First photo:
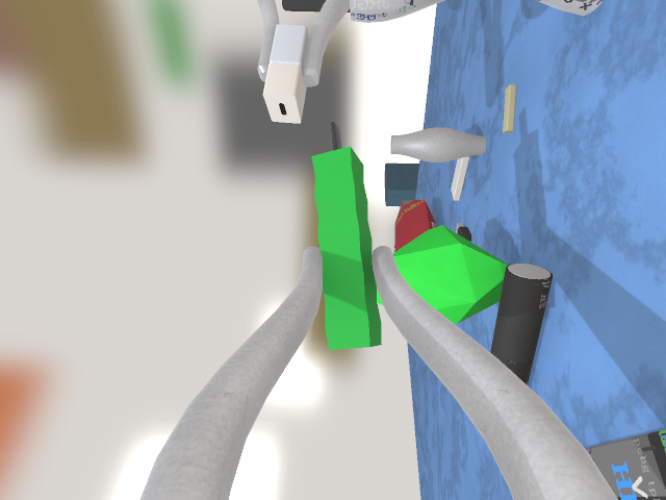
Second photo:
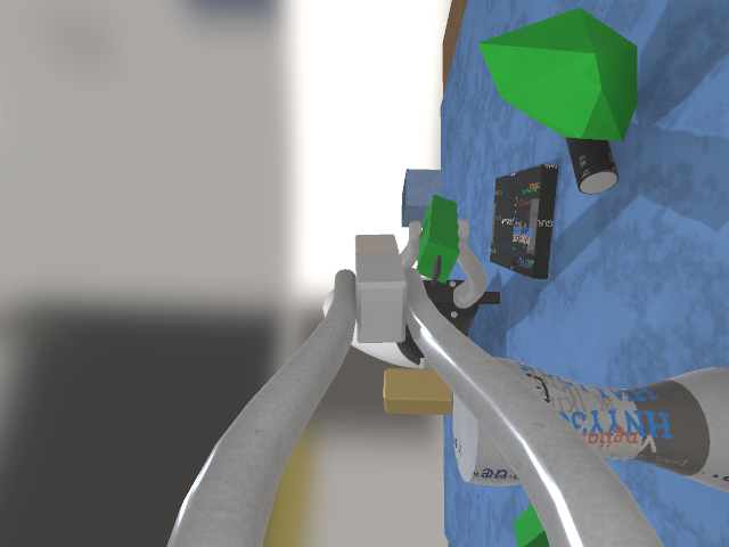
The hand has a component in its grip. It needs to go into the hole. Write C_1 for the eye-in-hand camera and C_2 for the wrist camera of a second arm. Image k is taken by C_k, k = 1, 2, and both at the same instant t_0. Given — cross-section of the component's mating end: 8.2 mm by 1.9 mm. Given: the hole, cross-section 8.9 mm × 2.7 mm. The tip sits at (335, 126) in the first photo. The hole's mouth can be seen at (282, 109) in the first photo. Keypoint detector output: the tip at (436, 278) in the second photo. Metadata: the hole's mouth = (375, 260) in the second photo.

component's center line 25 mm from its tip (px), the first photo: (340, 184)
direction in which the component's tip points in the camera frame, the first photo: [-0.08, -0.97, 0.22]
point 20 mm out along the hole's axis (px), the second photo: (372, 241)
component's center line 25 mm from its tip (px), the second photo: (437, 253)
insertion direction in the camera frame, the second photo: [0.02, 0.45, -0.89]
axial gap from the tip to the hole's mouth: 18.6 mm
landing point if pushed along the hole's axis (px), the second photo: (444, 299)
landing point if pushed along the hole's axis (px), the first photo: (340, 87)

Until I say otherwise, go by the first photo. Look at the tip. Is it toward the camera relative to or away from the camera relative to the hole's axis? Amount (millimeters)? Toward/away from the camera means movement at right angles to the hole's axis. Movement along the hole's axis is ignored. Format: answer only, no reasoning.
toward, 23.1 mm

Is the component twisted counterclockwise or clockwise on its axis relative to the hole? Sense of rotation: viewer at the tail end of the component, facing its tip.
counterclockwise

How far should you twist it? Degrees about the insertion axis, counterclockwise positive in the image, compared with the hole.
-17

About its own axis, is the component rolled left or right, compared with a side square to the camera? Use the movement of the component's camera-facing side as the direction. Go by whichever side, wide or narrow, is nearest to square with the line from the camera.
left

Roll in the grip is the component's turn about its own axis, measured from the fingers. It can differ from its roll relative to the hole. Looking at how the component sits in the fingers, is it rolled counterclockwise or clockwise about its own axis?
counterclockwise

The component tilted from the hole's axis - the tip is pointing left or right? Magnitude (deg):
left, 12°

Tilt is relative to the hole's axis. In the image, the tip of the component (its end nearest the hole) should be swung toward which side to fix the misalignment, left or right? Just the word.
right

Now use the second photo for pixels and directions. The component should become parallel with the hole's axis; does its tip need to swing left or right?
right
